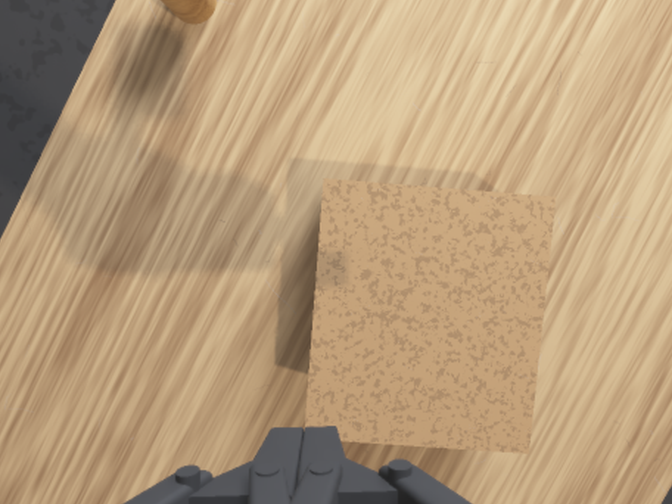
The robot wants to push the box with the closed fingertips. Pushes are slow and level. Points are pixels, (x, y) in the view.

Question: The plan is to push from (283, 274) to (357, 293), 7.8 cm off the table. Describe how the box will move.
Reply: It slides along with almost no turn.
